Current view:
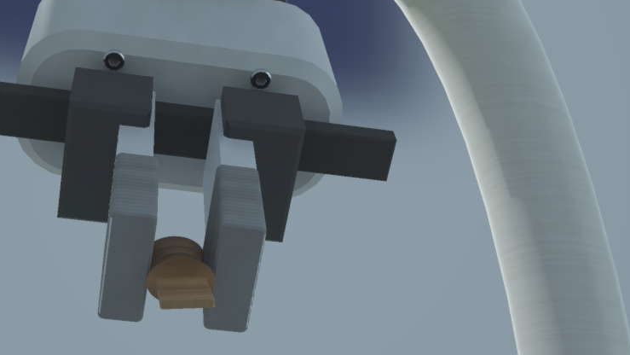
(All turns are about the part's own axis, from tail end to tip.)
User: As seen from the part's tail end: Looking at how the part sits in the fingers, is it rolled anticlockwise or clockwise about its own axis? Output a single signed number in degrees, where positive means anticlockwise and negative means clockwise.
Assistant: -8
